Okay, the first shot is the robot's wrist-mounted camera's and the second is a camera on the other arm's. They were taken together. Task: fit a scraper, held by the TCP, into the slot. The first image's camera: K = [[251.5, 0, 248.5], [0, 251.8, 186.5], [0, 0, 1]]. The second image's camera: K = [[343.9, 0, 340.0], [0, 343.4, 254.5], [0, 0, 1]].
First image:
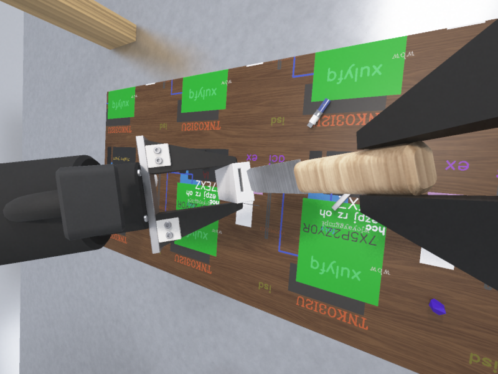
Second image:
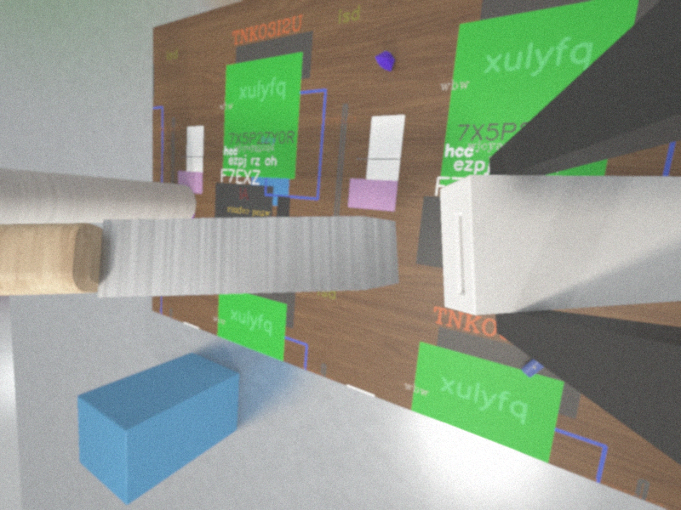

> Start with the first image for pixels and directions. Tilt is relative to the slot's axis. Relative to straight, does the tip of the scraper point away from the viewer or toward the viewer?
toward
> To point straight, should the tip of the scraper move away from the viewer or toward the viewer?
away
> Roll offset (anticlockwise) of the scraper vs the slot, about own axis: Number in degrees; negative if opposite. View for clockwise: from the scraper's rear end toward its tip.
8
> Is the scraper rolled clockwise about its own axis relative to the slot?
no
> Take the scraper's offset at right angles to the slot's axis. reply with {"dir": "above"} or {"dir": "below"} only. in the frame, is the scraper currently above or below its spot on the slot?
{"dir": "below"}
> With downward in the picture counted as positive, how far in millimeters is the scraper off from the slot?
+1 mm
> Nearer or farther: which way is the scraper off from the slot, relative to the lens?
Farther
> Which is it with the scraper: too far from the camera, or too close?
Too far from the camera, 2 mm.
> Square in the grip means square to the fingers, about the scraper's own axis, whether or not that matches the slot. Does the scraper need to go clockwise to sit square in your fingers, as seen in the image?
Yes
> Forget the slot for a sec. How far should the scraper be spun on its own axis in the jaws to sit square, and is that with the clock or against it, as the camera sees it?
13 degrees with the clock
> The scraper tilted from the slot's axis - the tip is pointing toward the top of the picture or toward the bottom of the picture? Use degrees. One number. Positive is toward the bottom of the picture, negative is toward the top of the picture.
-1
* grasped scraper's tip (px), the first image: (249, 180)
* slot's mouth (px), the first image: (241, 180)
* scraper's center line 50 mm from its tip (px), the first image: (284, 178)
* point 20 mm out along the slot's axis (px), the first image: (248, 179)
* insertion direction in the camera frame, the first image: [-0.30, 0.01, 0.95]
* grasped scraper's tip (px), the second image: (396, 251)
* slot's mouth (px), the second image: (459, 253)
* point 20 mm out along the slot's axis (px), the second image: (380, 256)
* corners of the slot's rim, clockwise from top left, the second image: (455, 215), (460, 214), (463, 292), (458, 292)
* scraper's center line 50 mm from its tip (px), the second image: (183, 256)
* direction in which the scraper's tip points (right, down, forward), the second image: [1.00, -0.02, 0.08]
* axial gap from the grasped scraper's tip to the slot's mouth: 15 mm
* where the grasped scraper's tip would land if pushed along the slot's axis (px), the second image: (455, 250)
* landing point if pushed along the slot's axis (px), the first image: (243, 181)
